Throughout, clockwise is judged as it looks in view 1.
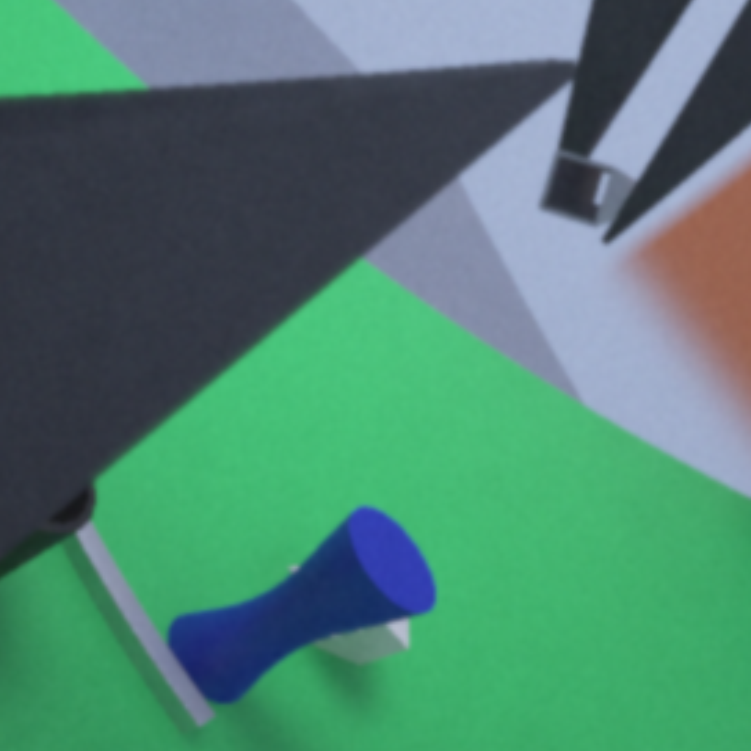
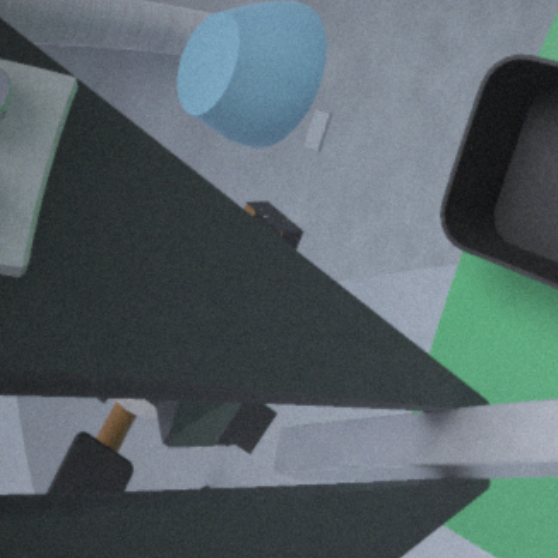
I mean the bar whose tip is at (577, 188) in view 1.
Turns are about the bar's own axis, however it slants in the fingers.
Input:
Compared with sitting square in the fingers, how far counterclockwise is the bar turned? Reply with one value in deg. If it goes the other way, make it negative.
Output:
16.5
